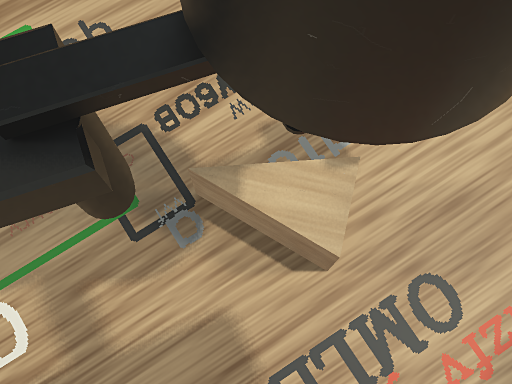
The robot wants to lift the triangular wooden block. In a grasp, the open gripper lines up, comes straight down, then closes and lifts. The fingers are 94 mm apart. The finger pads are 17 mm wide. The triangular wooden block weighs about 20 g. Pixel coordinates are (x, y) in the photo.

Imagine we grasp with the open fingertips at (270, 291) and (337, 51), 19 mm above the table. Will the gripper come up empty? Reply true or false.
false
